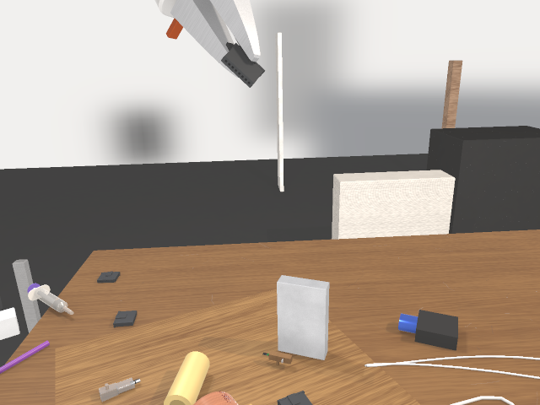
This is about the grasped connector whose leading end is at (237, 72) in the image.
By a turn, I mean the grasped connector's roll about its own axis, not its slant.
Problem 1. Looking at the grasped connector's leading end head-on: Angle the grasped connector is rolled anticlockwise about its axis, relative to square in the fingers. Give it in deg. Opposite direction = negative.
-3

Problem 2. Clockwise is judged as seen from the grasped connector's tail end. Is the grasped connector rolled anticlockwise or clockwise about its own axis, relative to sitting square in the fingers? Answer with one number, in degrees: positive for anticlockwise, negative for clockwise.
3
